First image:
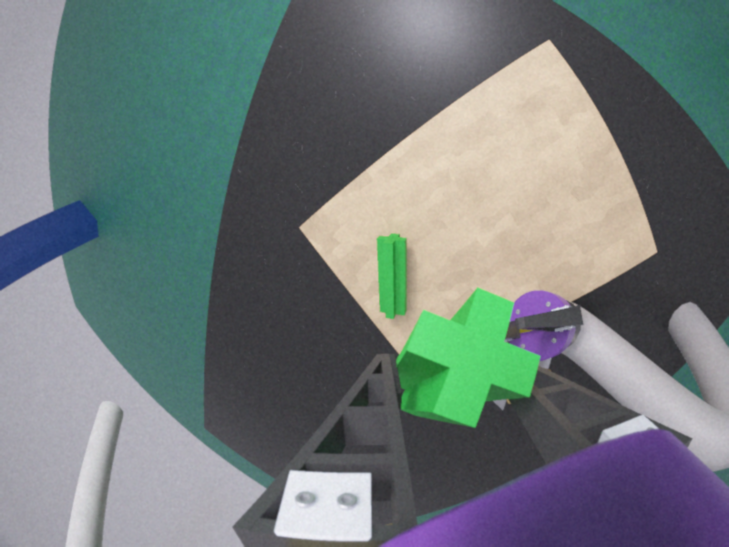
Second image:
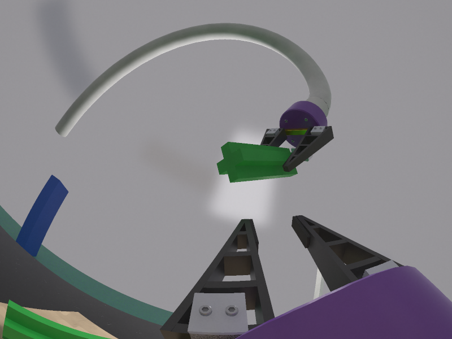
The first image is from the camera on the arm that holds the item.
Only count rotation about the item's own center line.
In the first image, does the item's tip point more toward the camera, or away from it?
away
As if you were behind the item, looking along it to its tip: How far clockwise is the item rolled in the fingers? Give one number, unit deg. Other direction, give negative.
+26
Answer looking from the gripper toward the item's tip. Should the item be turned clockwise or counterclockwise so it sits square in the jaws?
counterclockwise
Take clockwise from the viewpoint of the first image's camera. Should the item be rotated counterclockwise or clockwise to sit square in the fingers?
counterclockwise
